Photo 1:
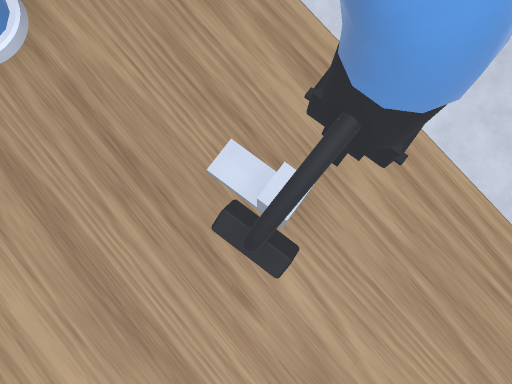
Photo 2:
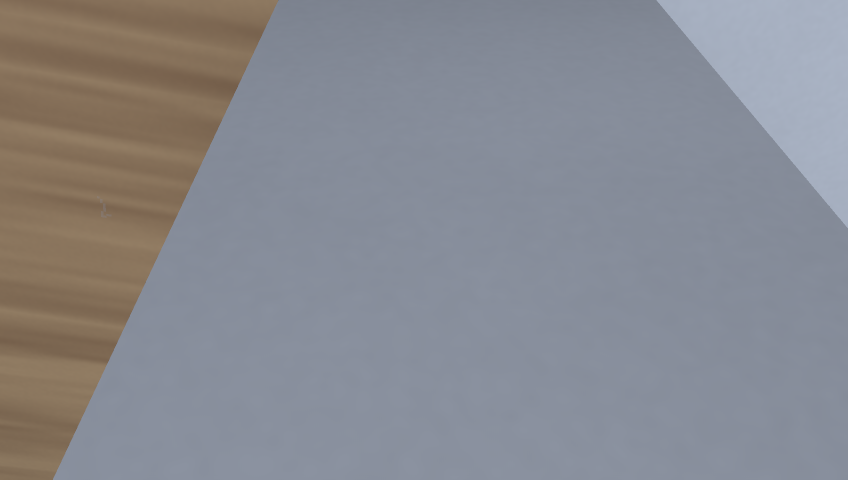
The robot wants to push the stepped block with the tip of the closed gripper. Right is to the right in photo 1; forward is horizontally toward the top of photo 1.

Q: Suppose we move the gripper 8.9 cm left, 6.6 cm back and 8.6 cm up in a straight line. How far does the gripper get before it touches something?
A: About 5.4 cm
